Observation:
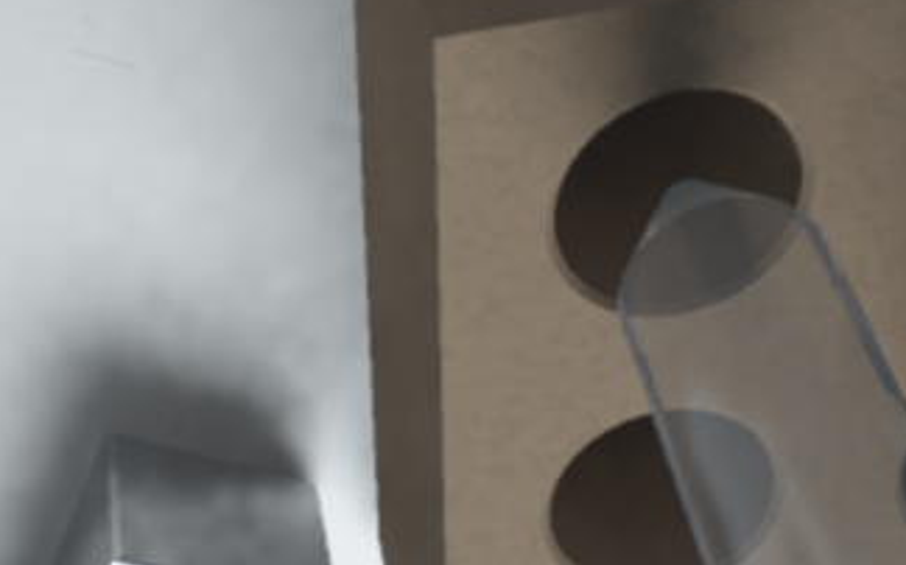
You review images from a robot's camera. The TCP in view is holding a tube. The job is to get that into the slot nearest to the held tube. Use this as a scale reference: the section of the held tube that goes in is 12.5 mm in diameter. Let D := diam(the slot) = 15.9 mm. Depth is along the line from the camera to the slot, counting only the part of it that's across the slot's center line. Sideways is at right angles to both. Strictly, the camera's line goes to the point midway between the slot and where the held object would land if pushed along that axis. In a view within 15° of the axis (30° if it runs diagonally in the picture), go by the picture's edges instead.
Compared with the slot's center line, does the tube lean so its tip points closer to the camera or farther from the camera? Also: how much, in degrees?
closer, 1 deg

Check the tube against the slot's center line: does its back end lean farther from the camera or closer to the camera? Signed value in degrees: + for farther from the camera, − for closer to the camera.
1

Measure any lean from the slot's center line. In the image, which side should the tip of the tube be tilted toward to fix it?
Left

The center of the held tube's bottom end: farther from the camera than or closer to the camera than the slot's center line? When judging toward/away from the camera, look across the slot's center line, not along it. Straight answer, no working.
closer

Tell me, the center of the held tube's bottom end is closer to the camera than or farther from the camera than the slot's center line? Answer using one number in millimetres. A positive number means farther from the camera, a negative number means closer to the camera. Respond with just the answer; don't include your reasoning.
-1.0

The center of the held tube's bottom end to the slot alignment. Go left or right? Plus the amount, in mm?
left, 0.6 mm

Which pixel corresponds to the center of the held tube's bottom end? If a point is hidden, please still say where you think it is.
(686,200)

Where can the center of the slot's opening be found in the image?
(678,204)

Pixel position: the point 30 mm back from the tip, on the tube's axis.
(796,458)

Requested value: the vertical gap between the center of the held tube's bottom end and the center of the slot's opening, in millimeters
1.7 mm

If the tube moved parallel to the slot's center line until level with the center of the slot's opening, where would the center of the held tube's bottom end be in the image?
(680,189)
